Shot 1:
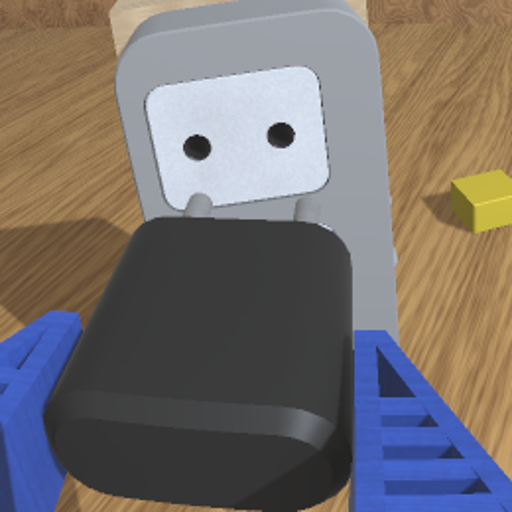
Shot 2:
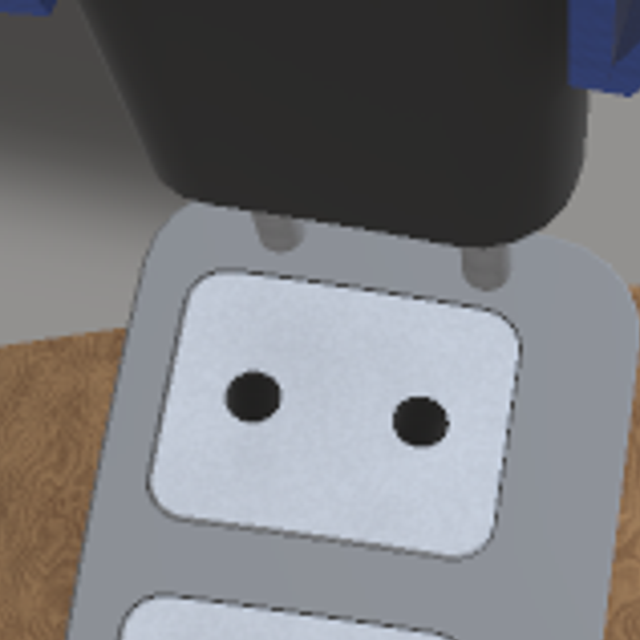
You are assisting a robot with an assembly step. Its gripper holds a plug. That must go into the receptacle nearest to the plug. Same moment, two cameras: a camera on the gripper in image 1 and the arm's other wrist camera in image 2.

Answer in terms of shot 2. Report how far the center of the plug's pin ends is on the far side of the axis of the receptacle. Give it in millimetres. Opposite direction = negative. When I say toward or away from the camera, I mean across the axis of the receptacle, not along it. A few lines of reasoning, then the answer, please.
Shot 2: tip at (384, 252), receptacle at (337, 408)
Shot 1: tip at (253, 204), receptacle at (238, 141)
Let g be the gap along the axis, d the offset away from shot 2's camera, and s the offset to the right in shot 2
s ≈ 2.2 mm
In shot 2 it looks 14.9 mm out along the axis: 0.36 g + 0.93 d - 0.02 s = 14.9
In shot 1 it looks 11.1 mm out along the axis: 0.39 g - 0.92 d - 0.1 s = 11.1
Solving: g = 35.0 mm, d = 2.5 mm
Answer: 2.5
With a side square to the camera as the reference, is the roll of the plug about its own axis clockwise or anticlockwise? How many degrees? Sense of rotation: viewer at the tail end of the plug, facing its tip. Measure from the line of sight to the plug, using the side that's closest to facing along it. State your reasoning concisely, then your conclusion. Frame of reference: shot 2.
Across its tip, its midline runs from (261, 231) to (510, 277)
Square to the camera, that would run from (257, 277) to (511, 230)
So it's rolled about 25° clockwise
Answer: Clockwise, 25 degrees
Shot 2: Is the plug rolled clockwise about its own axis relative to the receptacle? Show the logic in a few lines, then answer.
Across its tip, its midline runs from (261, 231) to (510, 277)
Matched to the receptacle, that would run from (258, 243) to (512, 264)
So it's rolled about 7° clockwise
Answer: Yes
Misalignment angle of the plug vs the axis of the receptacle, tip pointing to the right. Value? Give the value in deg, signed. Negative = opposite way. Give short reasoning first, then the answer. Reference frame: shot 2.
Tip at (384, 252)
30 mm back along its center line: (348, 61)
If it were straight, that would be at (419, 70)
The difference has a component of 71.1 px to the left
At about 14.11 px/mm, that's 71.1 / 14.11 = 5.0 mm
Its tail end leans asin(5.0 / 30) = 10° that way, so its tip points to the right
Answer: 10
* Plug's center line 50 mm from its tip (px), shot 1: (204, 407)
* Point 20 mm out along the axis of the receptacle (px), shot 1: (241, 181)
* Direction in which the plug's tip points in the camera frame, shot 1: [0.04, -0.36, 0.93]
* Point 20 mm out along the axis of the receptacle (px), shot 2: (346, 338)
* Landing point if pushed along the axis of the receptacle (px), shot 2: (359, 391)
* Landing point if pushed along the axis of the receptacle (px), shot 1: (246, 130)
